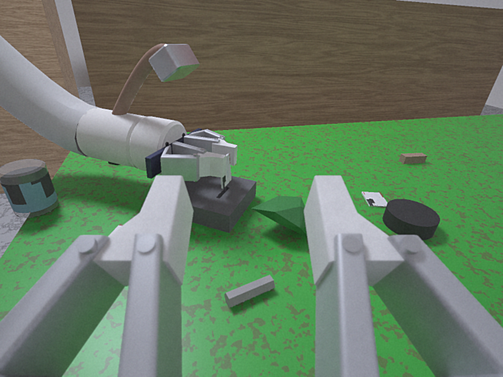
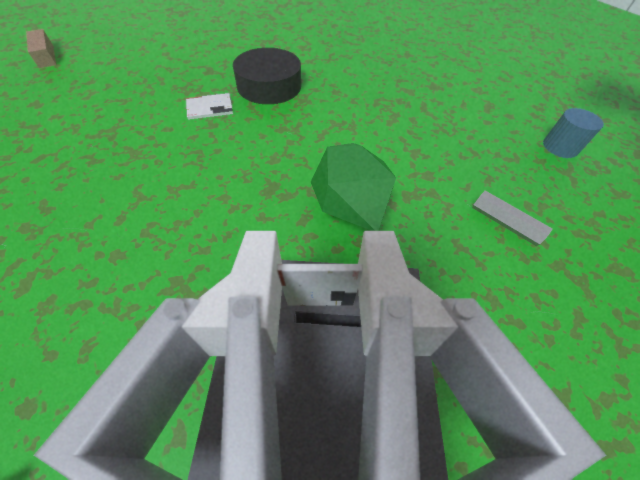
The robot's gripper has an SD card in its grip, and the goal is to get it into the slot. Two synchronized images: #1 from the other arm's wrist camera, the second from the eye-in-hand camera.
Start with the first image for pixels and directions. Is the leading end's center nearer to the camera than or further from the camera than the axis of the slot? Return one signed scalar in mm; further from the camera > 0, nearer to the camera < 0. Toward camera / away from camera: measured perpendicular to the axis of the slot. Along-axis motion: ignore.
2
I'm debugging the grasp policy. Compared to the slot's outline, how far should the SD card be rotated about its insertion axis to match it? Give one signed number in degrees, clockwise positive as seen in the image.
3°
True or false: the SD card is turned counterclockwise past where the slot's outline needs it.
True
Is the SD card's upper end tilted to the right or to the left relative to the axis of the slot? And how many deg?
4° left
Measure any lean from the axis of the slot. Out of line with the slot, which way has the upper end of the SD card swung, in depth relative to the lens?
Away from the lens
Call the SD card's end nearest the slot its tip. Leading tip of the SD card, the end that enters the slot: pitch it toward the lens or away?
Away
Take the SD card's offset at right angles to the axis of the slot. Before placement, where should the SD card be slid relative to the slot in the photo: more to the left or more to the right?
It should be slid more to the left.
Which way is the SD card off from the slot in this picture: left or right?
right
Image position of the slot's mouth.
(223, 192)
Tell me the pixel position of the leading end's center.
(226, 184)
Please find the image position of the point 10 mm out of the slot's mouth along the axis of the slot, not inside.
(223, 184)
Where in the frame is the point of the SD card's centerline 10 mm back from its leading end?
(226, 175)
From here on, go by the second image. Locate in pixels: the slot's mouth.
(328, 319)
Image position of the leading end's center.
(320, 303)
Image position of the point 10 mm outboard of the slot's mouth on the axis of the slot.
(330, 309)
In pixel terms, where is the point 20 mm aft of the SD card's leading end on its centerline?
(320, 283)
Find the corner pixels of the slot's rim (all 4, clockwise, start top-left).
(295, 311), (362, 316), (362, 326), (294, 322)
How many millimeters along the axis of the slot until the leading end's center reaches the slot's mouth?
9 mm
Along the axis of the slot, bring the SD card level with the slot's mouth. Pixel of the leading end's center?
(319, 312)
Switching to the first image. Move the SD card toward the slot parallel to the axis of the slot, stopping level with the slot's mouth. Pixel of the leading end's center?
(226, 191)
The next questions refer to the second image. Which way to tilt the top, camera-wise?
Away from the camera.
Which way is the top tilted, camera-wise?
Toward the camera.
